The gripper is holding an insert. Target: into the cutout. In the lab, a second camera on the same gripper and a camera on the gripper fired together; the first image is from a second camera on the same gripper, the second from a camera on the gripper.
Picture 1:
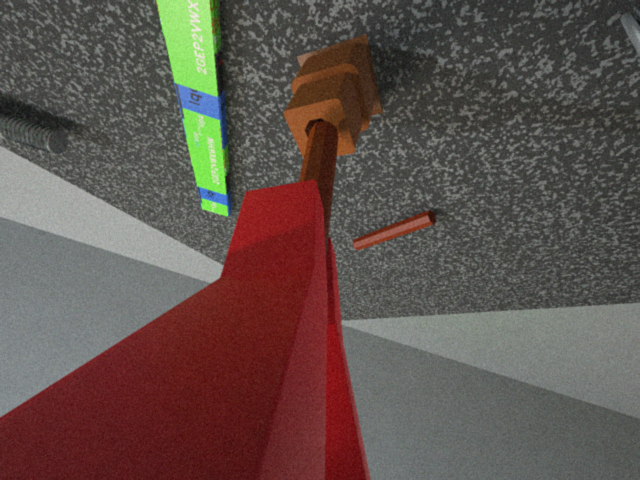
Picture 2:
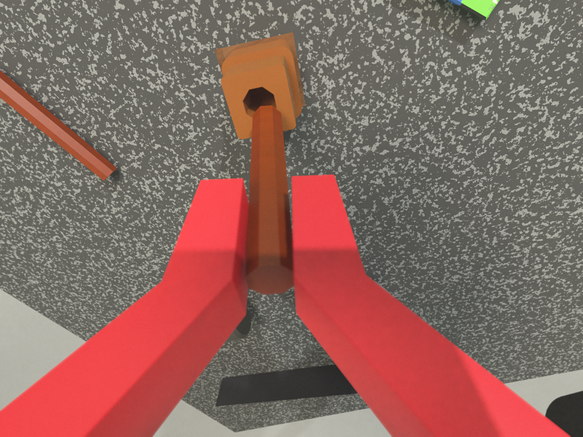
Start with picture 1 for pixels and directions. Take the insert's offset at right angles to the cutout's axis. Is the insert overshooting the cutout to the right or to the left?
right
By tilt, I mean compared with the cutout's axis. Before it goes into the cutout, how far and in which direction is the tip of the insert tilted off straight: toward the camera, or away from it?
7° away from the camera
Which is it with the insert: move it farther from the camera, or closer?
Move it farther from the camera, 2.9 mm.
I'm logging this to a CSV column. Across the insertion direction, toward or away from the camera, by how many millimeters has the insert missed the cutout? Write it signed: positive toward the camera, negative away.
2.9
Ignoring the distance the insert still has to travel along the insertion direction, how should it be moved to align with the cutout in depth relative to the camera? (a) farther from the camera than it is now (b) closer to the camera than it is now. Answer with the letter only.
a
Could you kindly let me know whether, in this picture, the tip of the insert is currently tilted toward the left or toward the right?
The tip is tilted toward the left.
